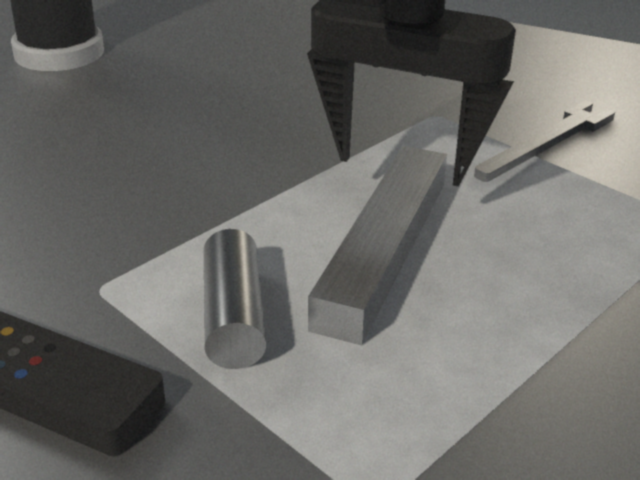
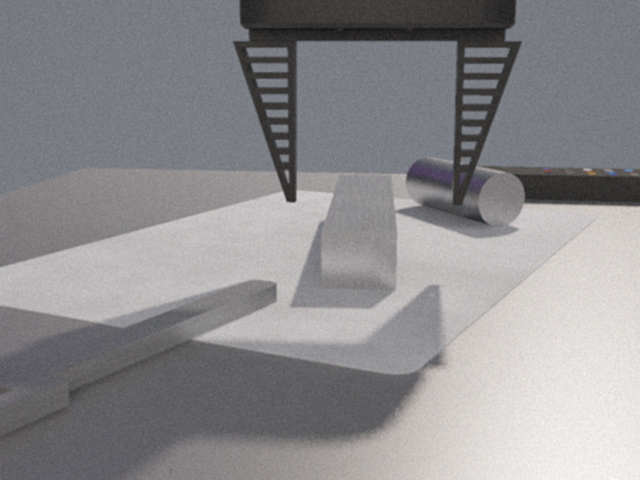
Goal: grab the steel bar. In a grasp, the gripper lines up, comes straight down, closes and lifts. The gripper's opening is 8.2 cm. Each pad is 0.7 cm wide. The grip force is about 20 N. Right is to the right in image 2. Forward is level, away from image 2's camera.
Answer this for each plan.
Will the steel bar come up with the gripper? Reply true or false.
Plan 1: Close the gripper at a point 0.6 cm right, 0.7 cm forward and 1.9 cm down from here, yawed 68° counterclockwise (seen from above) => false
